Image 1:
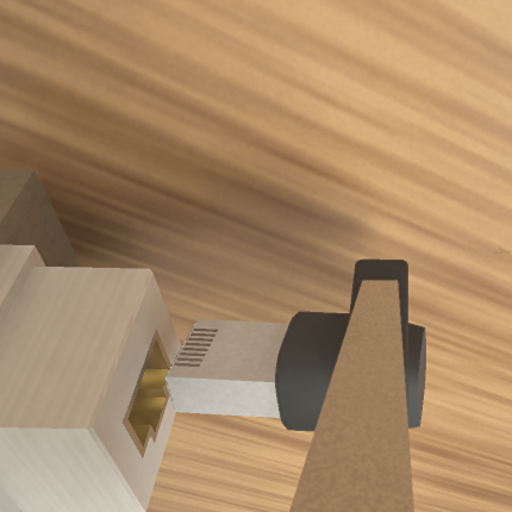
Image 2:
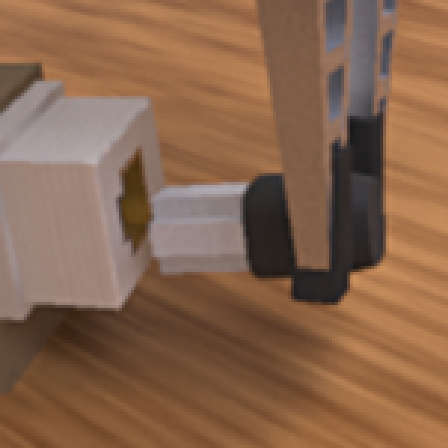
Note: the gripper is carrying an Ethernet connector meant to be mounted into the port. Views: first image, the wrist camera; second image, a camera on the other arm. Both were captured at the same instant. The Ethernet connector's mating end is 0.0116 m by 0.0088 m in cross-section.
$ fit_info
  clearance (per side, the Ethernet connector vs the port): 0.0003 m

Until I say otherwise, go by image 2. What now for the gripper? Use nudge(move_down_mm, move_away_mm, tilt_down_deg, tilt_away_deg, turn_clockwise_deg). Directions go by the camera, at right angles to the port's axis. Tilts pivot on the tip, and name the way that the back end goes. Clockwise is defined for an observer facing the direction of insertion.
nudge(-4.2, -2.2, 5, 0, -12)
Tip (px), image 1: (185, 364)
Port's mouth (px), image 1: (149, 392)
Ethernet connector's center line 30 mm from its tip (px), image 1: (398, 374)
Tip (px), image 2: (162, 229)
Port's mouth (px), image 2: (136, 200)
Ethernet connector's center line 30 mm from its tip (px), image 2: (354, 223)
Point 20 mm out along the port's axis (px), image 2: (262, 206)
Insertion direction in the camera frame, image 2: [-0.95, -0.06, 0.29]
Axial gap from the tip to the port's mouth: 3.6 mm
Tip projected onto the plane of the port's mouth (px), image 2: (140, 228)
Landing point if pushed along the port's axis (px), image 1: (159, 363)
